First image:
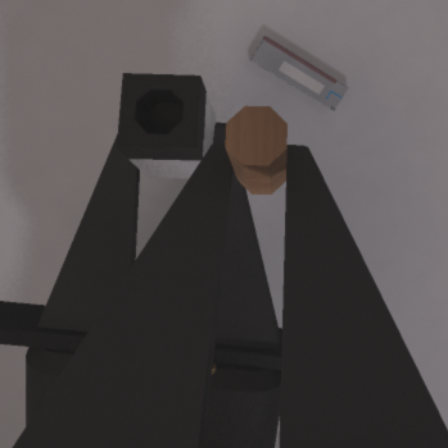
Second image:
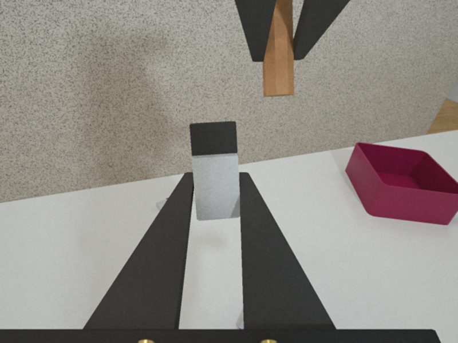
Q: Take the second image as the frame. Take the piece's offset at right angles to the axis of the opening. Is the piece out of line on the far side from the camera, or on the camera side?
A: On the camera side, 13.1 mm.
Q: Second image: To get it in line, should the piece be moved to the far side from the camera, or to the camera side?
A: To the far side from the camera, 13.1 mm.
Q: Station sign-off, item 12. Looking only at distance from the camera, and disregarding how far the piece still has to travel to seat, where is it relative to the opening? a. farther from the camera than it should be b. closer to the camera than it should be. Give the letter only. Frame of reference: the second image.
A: b
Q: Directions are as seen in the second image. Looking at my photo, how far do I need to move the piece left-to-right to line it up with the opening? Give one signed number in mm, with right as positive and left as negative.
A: -29.4 mm
